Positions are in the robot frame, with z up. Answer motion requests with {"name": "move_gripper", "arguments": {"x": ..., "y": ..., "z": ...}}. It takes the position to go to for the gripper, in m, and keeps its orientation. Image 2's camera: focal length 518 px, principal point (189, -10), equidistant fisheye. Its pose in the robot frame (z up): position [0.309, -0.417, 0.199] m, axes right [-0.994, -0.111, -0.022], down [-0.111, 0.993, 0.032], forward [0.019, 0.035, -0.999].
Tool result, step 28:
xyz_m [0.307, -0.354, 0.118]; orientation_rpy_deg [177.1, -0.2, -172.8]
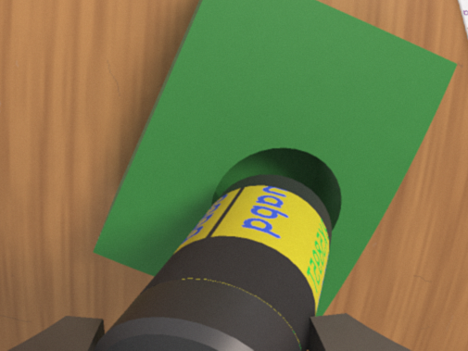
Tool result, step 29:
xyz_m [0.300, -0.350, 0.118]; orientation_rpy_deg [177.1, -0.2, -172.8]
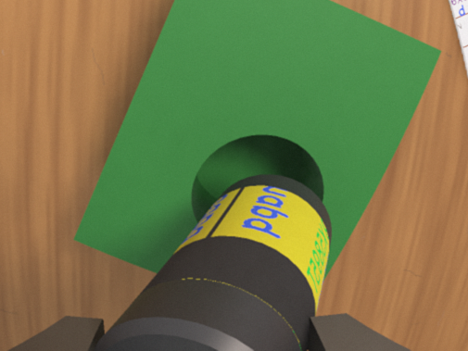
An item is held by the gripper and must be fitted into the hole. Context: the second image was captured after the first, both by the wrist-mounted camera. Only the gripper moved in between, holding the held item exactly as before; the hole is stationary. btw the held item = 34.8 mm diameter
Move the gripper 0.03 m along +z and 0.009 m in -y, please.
{"name": "move_gripper", "arguments": {"x": 0.300, "y": -0.359, "z": 0.148}}
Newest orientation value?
[177.1, -0.2, -172.8]
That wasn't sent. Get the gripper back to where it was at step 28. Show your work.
Now at [0.300, -0.350, 0.118]
Move by [0.007, -0.004, 0.000]
x: 0.300 + 0.007 = 0.307
y: -0.350 - 0.004 = -0.354
z: 0.118 + 0.000 = 0.118
Answer: {"name": "move_gripper", "arguments": {"x": 0.307, "y": -0.354, "z": 0.118}}
